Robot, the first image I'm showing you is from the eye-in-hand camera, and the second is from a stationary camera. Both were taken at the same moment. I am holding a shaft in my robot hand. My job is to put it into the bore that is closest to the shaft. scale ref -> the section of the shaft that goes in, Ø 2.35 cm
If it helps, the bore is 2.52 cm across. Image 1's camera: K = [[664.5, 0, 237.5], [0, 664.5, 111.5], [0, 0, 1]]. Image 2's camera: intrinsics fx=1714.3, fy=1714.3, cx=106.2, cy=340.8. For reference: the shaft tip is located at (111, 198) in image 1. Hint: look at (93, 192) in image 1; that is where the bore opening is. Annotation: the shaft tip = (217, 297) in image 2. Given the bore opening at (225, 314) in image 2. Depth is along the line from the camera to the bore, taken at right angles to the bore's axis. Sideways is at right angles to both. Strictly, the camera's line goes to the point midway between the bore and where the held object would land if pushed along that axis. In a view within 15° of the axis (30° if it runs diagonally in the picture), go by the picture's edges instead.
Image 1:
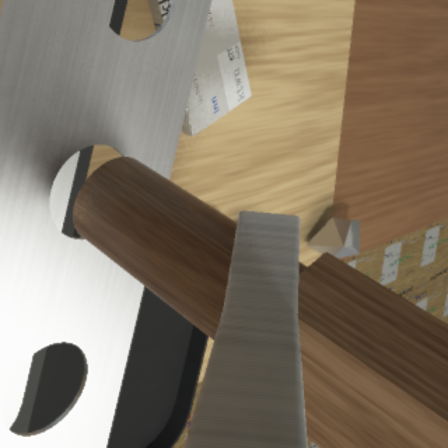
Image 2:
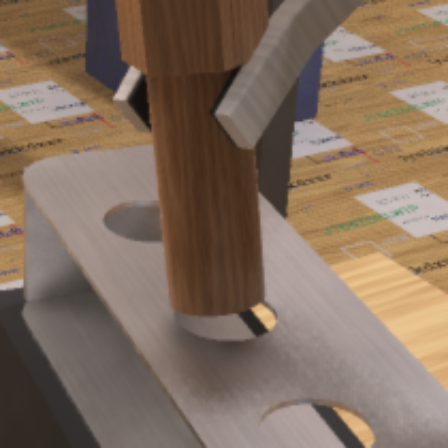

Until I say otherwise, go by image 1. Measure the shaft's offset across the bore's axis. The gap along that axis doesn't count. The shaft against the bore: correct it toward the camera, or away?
toward the camera
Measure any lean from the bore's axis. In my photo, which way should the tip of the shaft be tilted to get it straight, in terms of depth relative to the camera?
Away from the camera
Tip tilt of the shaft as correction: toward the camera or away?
As correction, the tip should be tilted 8° away from the camera.
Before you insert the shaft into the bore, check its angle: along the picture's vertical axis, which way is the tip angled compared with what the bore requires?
Up
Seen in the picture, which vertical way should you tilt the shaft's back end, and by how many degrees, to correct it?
Up, 7°
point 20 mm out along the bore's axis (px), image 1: (142, 215)
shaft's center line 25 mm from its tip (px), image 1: (178, 246)
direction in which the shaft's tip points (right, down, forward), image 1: [-0.73, -0.36, 0.57]
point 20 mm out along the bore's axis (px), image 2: (230, 241)
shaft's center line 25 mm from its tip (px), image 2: (208, 199)
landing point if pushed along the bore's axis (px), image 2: (216, 315)
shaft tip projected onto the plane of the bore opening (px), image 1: (100, 193)
